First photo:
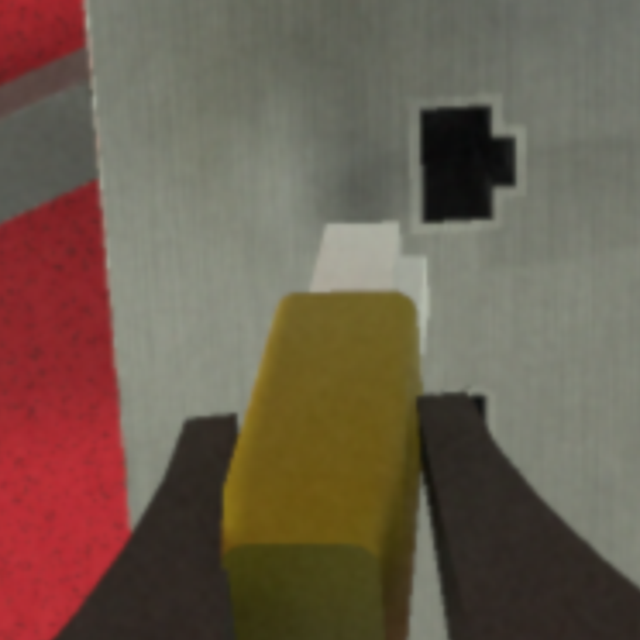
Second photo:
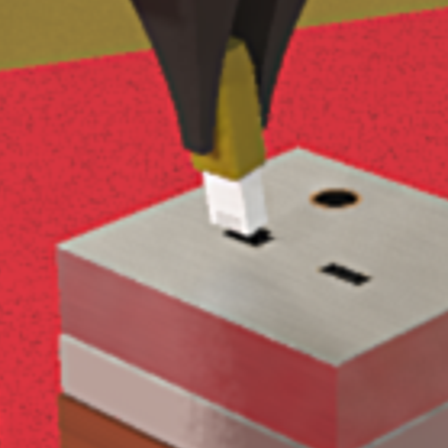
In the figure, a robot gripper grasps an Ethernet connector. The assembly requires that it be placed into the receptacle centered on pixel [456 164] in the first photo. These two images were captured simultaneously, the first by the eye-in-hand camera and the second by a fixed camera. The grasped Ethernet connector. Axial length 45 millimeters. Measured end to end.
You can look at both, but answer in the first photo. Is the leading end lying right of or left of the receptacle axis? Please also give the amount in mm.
10.5 mm left
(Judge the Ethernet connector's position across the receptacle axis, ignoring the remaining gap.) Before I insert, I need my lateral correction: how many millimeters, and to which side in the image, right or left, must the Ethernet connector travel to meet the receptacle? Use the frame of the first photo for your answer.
10.5 mm, right
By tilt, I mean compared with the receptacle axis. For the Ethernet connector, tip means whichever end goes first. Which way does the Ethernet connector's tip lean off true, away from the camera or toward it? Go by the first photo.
Away
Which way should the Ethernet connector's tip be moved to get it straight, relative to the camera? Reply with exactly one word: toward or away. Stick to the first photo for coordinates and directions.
toward
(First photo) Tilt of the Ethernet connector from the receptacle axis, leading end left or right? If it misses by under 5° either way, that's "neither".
right
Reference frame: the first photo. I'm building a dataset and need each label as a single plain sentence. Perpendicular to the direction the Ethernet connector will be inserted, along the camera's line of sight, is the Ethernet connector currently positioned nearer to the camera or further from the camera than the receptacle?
It is positioned further from the camera.
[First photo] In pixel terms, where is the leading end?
(367, 280)
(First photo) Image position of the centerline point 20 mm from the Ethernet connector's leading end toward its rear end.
(345, 403)
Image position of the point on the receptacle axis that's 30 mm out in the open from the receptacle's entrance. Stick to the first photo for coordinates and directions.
(506, 326)
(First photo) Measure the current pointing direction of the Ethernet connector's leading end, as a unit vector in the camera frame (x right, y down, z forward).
[0.09, -0.25, 0.96]
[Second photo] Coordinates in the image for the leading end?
(239, 222)
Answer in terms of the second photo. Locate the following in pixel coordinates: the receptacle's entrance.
(248, 236)
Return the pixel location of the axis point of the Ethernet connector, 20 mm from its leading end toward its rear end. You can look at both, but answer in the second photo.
(227, 146)
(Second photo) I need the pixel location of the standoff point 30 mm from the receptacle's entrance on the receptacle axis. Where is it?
(245, 116)
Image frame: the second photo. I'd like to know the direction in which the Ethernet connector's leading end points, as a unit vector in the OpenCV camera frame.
[0.14, 0.85, 0.51]
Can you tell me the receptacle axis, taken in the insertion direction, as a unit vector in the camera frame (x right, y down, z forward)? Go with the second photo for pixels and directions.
[0.02, 0.90, 0.43]
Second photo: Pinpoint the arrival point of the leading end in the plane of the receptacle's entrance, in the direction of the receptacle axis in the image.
(240, 257)
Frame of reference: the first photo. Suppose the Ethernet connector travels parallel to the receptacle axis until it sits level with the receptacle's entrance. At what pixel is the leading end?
(360, 237)
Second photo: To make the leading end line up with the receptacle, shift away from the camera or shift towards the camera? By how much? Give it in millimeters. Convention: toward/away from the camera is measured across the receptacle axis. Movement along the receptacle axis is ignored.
11.6 mm away
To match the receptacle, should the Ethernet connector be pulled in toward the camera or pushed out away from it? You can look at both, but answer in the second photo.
Pushed out
